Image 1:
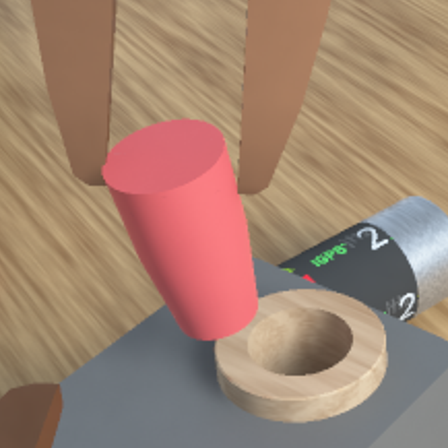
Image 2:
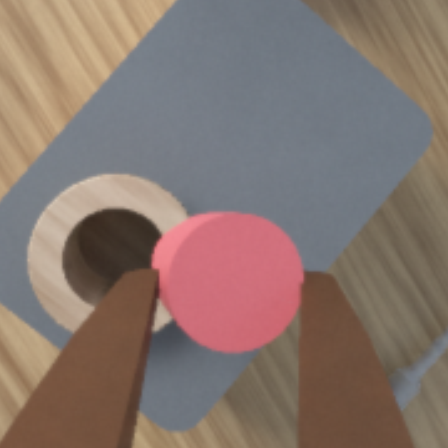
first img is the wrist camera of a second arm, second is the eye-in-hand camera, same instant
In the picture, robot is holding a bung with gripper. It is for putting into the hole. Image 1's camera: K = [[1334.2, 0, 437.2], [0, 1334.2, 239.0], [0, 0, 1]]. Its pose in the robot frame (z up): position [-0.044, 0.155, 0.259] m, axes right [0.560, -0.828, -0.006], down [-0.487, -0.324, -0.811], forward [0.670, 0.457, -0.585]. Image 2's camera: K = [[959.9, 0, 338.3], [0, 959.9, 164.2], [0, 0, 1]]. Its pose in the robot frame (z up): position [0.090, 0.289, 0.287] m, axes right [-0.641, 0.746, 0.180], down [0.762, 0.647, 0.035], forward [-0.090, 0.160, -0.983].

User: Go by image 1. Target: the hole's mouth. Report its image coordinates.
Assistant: [300, 340]

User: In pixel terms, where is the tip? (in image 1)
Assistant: [218, 311]

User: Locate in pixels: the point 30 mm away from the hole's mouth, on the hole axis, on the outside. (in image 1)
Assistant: [290, 223]

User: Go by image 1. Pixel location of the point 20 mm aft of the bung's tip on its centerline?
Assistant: [192, 236]

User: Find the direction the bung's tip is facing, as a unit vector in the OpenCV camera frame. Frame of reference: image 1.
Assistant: [0.15, 0.76, 0.63]

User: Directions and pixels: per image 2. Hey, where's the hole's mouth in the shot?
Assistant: [115, 259]

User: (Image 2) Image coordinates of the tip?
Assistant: [192, 262]

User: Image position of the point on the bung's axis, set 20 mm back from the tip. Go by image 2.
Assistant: [212, 271]

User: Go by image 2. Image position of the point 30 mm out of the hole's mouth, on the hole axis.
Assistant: [107, 281]

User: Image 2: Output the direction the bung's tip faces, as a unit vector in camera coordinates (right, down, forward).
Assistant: [-0.33, 0.01, 0.94]

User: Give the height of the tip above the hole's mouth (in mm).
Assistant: 9.5

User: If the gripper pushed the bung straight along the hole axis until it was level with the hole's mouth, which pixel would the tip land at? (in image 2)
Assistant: [191, 256]

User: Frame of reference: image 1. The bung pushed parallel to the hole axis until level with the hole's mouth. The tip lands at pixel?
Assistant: [223, 347]

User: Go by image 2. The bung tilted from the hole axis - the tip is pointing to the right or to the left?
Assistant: Left

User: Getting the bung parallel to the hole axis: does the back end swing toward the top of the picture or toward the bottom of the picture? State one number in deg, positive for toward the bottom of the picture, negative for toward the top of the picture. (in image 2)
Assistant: 3

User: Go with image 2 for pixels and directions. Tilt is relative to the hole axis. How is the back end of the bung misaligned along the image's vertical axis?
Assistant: Tilted up

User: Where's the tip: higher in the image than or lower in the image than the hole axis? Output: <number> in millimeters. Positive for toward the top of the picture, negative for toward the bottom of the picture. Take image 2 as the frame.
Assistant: 0.2

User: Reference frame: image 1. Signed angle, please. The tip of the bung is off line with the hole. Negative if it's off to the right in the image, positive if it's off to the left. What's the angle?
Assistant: -9°

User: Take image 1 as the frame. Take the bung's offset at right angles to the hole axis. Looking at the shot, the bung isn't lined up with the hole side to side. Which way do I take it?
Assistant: Right

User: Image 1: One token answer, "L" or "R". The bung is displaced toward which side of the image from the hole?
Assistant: L
